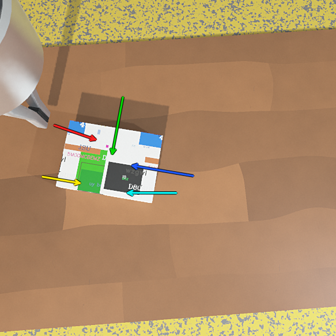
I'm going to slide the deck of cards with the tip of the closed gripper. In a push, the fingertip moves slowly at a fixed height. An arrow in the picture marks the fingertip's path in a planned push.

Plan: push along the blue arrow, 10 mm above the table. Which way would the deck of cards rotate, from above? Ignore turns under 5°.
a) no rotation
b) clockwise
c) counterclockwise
a
